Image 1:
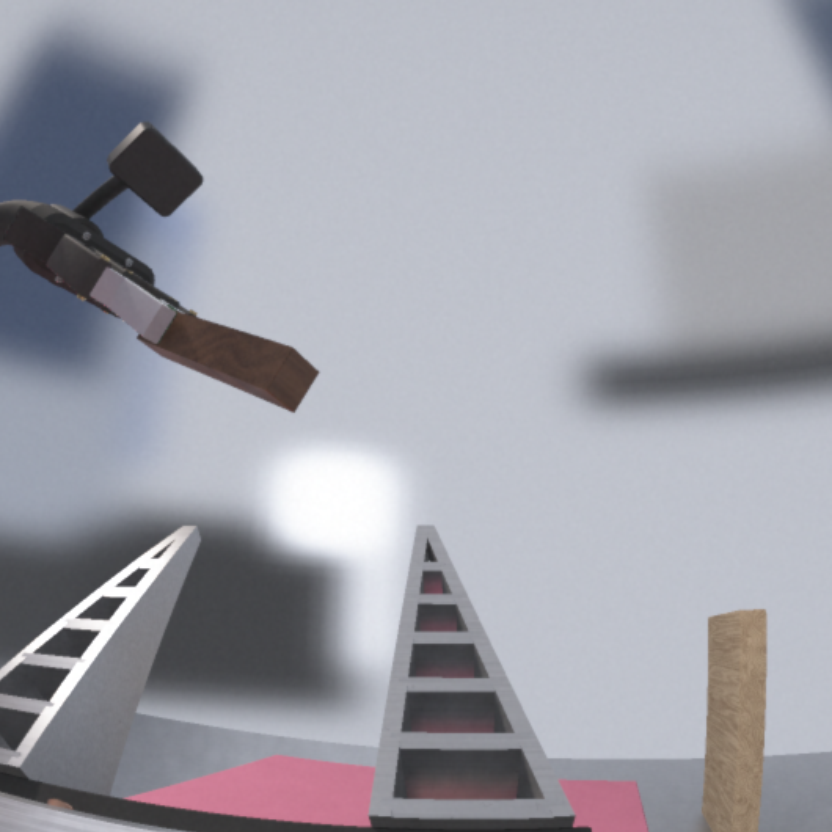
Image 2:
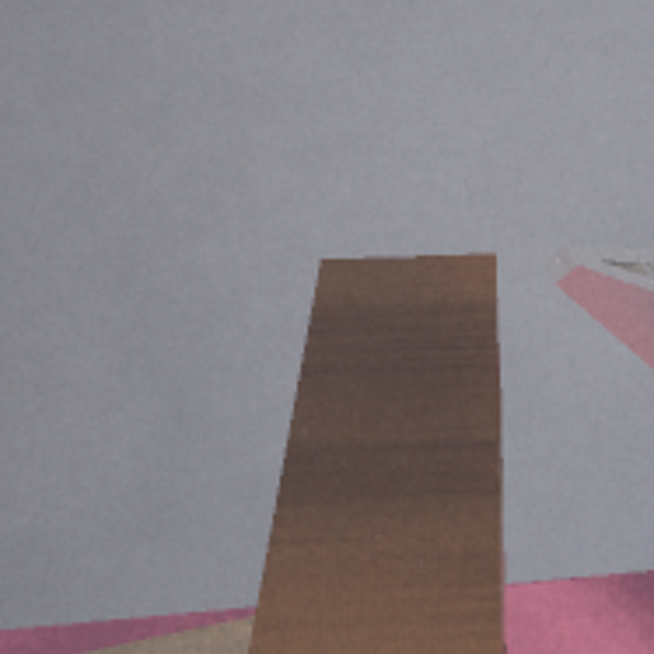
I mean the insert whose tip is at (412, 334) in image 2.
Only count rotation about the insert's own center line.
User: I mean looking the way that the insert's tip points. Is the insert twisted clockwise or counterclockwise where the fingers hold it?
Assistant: Counterclockwise
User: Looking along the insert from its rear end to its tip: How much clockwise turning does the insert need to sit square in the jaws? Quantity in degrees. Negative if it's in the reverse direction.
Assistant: 6
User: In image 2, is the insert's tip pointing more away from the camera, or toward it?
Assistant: Away
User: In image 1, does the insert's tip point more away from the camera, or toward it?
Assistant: Toward
